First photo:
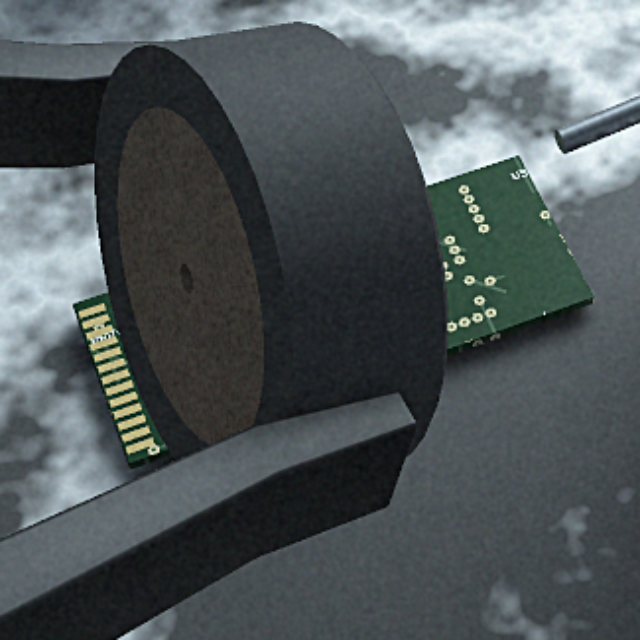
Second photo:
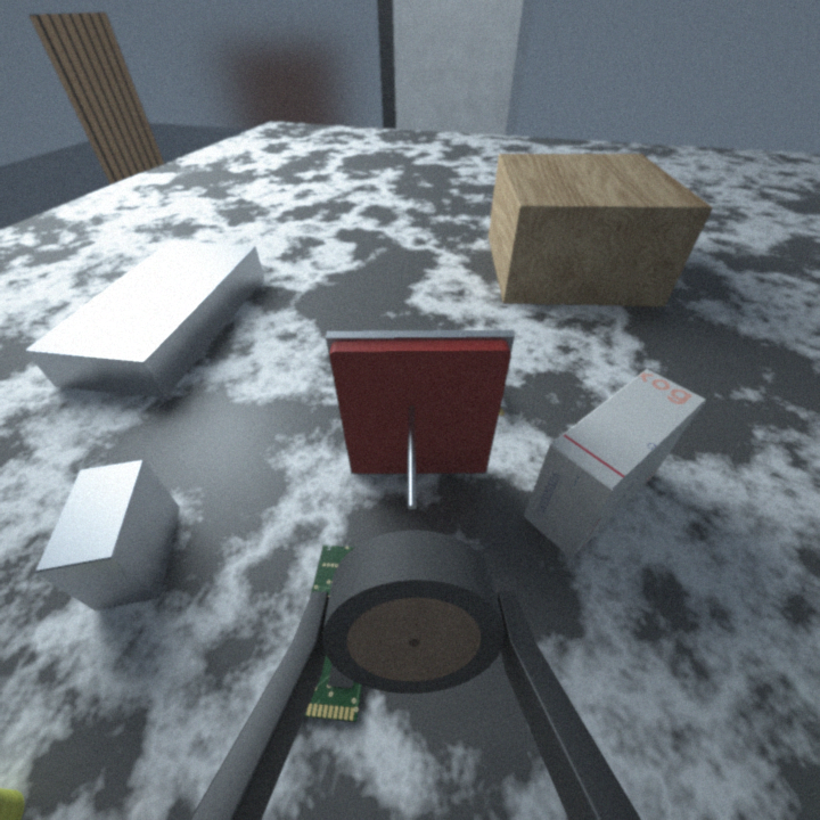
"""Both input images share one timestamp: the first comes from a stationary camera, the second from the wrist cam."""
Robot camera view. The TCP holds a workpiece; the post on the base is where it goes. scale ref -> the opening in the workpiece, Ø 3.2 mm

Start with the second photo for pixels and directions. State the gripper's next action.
Swing the workpiece's rear end 17.7° further from the camera, pivoting on its leading end. Shift the workpiece 2.1 mm nearer to the camera. Then slide it straight on.
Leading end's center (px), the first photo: (337, 245)
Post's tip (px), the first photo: (560, 142)
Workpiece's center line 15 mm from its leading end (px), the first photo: (211, 273)
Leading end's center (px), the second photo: (412, 588)
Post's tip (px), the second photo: (412, 507)
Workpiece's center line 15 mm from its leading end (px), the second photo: (413, 633)
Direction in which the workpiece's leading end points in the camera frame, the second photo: [-0.02, -0.46, 0.89]
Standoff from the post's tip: 27.9 mm
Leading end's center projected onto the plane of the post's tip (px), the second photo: (411, 510)
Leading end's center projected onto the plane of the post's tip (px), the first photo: (560, 152)
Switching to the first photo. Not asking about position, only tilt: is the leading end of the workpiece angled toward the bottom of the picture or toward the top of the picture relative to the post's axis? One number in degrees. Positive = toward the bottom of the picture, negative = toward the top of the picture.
9.3
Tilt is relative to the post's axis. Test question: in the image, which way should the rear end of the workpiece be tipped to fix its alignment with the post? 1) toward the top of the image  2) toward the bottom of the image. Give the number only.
2
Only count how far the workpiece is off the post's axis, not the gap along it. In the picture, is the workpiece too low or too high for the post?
It's too low in the picture.
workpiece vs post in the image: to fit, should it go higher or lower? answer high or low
high
